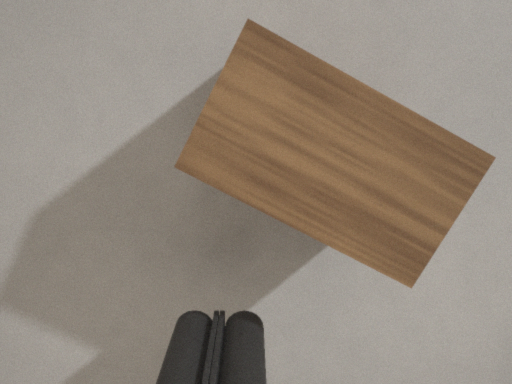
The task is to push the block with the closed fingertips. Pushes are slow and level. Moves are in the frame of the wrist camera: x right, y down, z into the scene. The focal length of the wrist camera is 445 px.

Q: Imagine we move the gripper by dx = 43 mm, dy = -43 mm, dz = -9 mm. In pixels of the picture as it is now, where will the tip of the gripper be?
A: (357, 198)

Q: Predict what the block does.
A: It slides, and turns counterclockwise by about 25° (seen from above).
